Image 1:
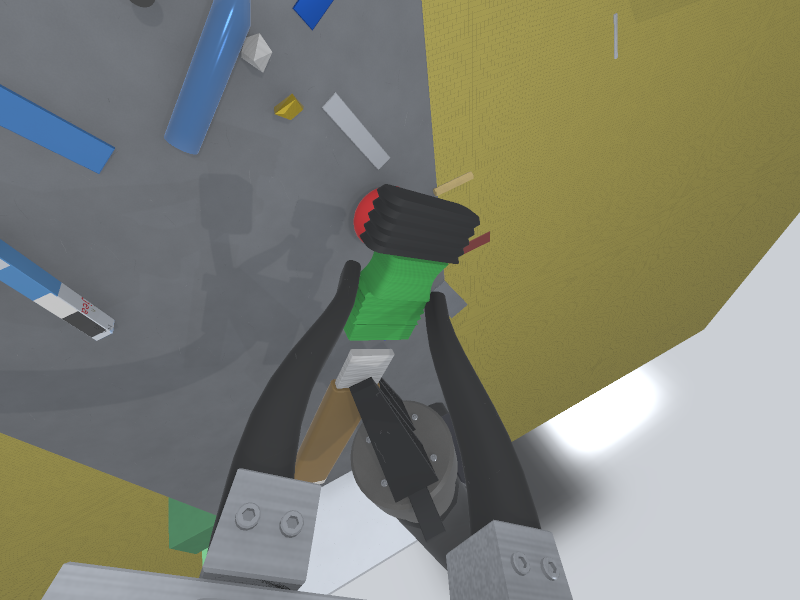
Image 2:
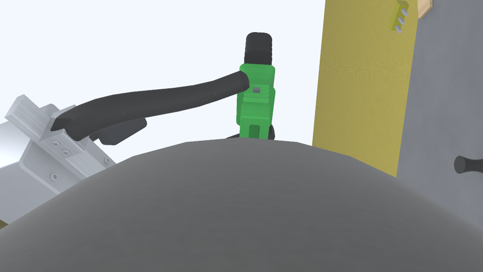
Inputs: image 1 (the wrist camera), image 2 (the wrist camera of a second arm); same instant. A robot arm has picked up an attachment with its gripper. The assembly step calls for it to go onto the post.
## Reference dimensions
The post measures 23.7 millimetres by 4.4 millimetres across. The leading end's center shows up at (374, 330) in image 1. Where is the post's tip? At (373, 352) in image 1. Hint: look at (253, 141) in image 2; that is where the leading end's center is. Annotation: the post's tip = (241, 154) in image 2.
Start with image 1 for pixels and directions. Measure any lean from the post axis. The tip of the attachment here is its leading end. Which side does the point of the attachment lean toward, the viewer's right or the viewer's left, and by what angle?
The viewer's right, 2°
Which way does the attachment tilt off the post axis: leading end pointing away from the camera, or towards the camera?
towards
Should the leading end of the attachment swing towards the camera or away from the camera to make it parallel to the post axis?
away
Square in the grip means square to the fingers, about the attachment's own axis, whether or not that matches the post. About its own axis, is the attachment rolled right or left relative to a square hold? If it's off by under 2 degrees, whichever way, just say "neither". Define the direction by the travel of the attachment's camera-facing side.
right
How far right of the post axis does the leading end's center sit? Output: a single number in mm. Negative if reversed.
-4.3
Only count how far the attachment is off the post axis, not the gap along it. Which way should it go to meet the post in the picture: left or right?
Right
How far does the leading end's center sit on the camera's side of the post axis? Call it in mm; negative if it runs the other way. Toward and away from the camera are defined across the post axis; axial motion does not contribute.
-4.3
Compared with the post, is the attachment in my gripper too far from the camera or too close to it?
It's too far from the camera.
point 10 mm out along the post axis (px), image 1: (380, 338)
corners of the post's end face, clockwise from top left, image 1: (350, 349), (391, 348), (395, 355), (352, 356)
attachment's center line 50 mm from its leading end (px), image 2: (256, 81)
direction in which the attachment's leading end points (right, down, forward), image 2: [-0.06, 0.72, -0.69]
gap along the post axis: 9.1 mm
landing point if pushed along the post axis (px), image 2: (253, 155)
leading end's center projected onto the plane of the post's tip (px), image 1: (368, 343)
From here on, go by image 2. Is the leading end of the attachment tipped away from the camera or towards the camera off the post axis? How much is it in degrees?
0 degrees
